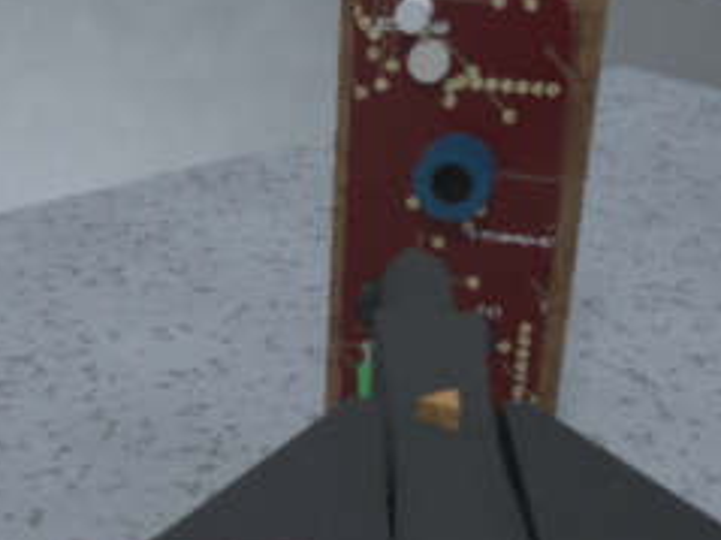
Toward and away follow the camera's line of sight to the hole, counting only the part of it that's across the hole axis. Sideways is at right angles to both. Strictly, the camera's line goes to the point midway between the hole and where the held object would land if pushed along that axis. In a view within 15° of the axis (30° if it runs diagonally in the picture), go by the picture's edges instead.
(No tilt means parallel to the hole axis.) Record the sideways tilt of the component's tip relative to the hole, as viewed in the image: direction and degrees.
Left, 11.9°
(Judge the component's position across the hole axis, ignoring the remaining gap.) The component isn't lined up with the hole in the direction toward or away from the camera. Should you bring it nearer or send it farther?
Nearer
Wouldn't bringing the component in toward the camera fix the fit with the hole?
Yes
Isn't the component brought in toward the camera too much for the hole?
No
